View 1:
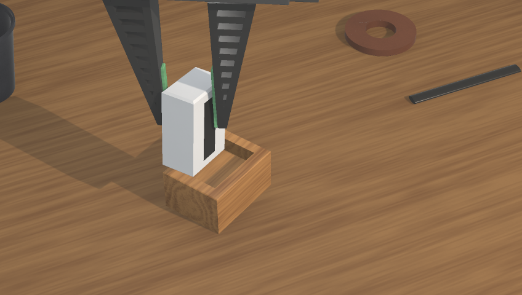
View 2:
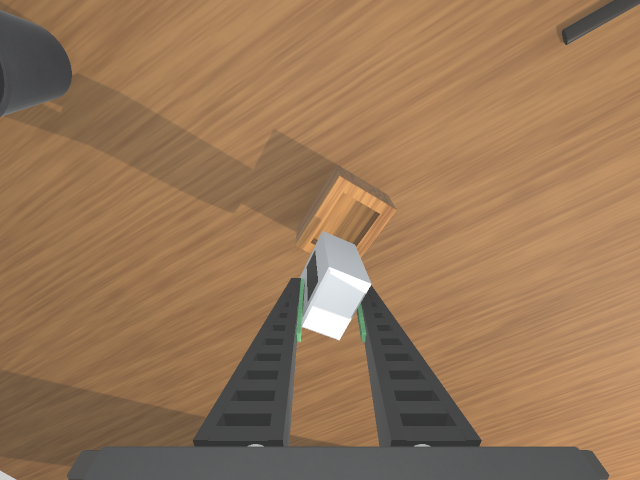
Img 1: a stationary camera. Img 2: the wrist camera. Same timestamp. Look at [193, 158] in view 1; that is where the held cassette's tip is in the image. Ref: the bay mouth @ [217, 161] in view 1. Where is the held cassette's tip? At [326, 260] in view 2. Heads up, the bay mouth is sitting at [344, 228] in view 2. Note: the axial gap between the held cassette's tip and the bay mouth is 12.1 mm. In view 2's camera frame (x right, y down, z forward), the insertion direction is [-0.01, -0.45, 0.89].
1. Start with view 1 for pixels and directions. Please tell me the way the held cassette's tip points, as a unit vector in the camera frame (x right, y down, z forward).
[-0.04, 0.82, 0.58]
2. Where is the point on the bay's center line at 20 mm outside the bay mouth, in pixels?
[215, 131]
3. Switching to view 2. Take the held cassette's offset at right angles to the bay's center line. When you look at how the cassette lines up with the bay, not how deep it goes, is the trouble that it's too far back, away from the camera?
Yes
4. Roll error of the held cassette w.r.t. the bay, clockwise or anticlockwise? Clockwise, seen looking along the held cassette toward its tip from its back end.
anticlockwise
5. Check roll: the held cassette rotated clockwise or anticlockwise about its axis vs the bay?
anticlockwise
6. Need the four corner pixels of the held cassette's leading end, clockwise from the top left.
[323, 232], [351, 244], [329, 286], [302, 276]
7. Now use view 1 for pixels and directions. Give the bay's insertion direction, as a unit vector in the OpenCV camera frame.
[0.01, 0.75, 0.66]
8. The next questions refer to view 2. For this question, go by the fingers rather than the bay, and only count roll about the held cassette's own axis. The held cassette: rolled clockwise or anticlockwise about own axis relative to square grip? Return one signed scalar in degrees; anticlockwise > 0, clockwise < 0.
-24.9
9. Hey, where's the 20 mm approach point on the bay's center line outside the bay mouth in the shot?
[347, 246]
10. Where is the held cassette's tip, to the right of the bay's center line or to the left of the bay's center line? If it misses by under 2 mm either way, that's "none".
left
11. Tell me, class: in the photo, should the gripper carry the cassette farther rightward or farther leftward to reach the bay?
It should carry it farther rightward.
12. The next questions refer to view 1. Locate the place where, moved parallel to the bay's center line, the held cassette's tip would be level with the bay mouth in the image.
[195, 176]
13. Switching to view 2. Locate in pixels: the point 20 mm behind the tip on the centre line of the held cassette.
[329, 279]
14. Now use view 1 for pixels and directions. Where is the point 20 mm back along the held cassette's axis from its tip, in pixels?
[194, 124]
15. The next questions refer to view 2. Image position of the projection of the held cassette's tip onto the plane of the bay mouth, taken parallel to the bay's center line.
[326, 249]
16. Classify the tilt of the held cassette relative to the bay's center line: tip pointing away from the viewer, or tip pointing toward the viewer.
away
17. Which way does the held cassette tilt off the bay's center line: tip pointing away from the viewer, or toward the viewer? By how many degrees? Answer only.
5.9 deg away
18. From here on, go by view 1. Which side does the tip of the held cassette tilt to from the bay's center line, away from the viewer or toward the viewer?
toward
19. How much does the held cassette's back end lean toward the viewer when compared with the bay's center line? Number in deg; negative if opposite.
-5.7
